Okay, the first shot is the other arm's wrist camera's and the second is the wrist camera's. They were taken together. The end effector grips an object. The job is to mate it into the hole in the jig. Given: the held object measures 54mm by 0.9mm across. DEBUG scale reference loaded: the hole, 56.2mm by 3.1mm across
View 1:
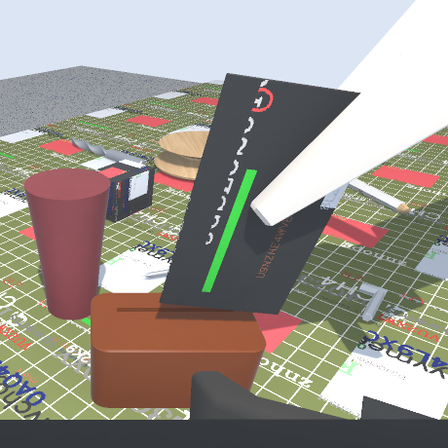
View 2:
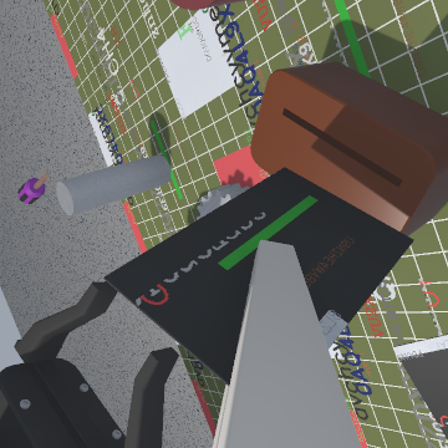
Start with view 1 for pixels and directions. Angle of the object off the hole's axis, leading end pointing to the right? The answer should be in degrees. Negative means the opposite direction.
-8

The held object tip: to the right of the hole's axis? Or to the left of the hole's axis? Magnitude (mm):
Right, 19 mm

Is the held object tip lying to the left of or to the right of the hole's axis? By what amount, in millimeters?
Right, 19 mm

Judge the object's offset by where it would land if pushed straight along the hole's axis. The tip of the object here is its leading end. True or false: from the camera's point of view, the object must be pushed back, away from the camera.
True

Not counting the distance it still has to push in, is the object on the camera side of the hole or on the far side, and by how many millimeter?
On the camera side, 8 mm.
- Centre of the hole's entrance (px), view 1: (175,309)
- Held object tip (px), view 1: (218,308)
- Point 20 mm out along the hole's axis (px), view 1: (181,273)
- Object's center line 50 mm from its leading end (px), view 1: (264,199)
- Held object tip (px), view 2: (345,201)
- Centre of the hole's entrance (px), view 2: (337,144)
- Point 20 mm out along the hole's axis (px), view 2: (305,156)
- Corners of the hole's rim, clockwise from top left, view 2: (284,107), (402,180), (398,187), (282,114)
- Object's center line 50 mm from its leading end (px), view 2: (266,268)
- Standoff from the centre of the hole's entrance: 10 mm
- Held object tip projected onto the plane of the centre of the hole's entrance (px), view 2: (359,194)
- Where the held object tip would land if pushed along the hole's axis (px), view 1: (214,326)

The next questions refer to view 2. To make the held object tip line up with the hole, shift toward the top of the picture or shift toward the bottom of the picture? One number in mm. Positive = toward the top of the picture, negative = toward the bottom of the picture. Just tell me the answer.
20
